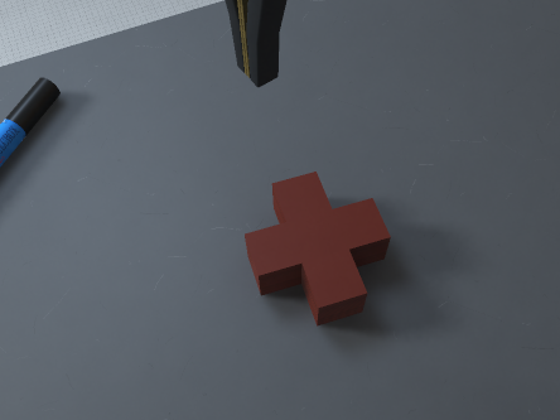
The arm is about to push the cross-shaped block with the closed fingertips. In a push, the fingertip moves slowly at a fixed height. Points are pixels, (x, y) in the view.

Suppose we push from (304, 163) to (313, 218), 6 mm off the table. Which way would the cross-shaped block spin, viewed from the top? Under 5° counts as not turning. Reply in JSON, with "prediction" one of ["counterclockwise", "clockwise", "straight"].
{"prediction": "straight"}
